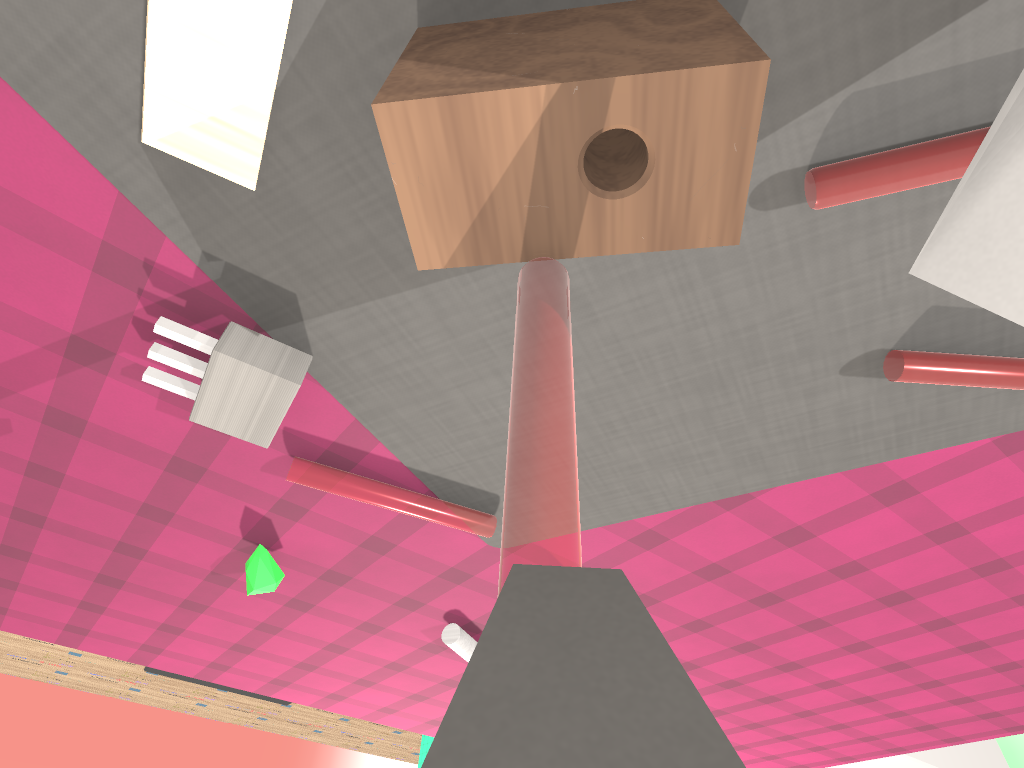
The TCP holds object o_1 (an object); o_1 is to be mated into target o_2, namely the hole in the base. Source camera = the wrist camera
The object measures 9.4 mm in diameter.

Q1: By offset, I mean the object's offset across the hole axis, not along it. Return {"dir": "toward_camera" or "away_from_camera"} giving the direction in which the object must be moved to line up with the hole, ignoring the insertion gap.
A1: {"dir": "toward_camera"}

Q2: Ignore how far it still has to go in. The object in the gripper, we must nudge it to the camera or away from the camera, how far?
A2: To the camera, 19.9 mm.

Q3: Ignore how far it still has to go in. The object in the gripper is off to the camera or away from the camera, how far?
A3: Away from the camera, 19.9 mm.

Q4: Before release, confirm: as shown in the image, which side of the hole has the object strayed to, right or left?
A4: Left
